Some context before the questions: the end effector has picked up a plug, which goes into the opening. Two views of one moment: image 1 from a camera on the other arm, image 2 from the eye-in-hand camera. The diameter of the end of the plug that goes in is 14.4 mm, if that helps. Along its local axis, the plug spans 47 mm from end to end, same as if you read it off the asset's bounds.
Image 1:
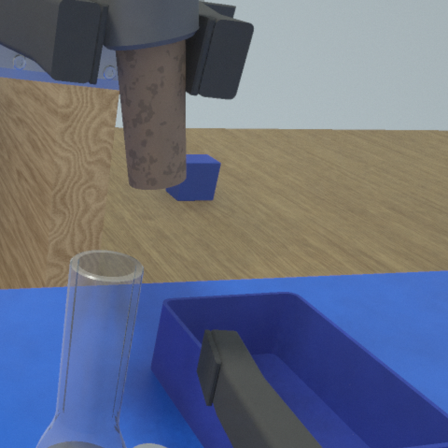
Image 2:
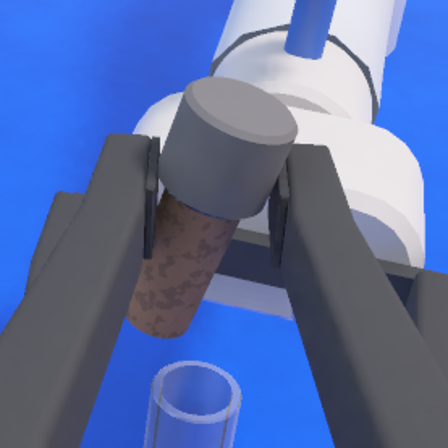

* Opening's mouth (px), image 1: [106, 264]
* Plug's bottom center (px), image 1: [157, 179]
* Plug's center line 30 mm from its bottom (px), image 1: [149, 39]
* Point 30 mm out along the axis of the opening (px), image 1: [123, 139]
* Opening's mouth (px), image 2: [196, 389]
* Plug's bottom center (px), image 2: [155, 314]
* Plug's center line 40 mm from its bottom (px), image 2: [229, 140]
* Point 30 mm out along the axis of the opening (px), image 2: [215, 270]
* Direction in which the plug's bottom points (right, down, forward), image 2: [-0.30, 0.79, 0.53]
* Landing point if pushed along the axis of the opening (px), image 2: [145, 394]
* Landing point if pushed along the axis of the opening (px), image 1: [144, 259]
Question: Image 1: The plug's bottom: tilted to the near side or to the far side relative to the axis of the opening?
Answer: Far side
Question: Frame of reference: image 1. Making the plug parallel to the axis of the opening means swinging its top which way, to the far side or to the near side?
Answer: Far side
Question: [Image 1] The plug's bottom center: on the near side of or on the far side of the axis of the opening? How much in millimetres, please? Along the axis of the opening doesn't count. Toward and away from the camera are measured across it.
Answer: Far side, 5.6 mm
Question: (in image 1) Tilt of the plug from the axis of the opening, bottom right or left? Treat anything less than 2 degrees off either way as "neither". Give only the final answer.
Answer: Right
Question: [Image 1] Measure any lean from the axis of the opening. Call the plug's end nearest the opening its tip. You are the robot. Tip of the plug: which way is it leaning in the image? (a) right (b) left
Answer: a
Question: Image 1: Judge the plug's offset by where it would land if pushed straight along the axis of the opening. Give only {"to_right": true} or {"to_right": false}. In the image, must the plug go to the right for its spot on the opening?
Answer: {"to_right": false}
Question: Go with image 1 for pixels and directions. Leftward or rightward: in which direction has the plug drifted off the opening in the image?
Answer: Rightward
